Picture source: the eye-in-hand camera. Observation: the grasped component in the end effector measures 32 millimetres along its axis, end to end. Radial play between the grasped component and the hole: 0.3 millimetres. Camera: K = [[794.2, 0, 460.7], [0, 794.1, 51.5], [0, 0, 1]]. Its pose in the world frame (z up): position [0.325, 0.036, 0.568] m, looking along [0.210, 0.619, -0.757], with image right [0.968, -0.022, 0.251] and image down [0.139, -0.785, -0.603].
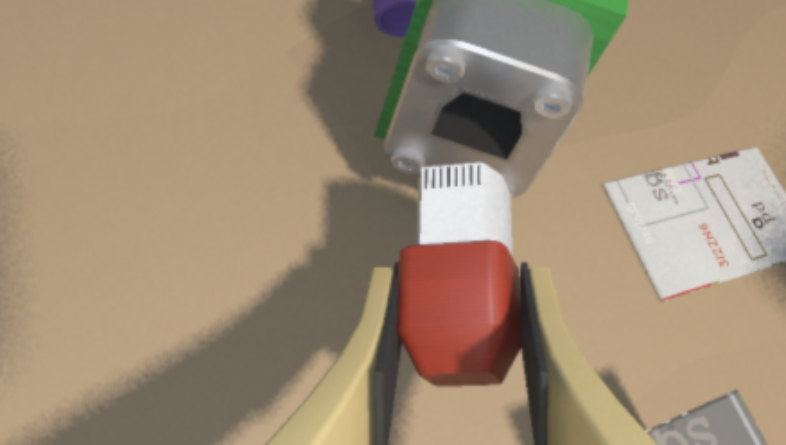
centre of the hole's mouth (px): (480, 125)
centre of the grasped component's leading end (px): (461, 180)
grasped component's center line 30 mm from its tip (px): (461, 365)
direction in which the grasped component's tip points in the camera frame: [0.00, -0.86, 0.52]
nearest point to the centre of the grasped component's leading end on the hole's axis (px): (467, 177)
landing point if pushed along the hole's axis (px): (474, 129)
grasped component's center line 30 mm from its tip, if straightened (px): (418, 349)

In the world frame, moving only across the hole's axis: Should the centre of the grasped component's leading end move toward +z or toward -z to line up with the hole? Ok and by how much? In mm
+z, 1.6 mm

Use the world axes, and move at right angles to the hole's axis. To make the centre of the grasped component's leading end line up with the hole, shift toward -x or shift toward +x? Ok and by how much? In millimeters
+x, 0.5 mm

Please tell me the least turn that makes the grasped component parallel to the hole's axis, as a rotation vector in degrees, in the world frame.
[-7, 2, -15]

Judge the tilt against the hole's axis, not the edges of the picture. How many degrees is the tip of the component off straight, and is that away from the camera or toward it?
9°, toward the camera

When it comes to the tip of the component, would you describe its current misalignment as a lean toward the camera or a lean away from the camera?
Toward

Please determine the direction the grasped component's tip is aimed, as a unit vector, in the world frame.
[-0.01, 0.99, 0.13]

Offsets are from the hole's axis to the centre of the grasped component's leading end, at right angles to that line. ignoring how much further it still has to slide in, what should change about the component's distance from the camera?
make it closer

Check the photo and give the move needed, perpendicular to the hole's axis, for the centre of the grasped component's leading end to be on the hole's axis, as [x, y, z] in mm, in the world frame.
[0.5, -0.1, 1.6]

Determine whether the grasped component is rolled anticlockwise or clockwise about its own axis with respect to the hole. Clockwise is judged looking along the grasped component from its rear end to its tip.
anticlockwise

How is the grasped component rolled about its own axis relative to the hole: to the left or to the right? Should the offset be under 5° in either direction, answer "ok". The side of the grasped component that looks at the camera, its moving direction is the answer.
left
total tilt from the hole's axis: 16°
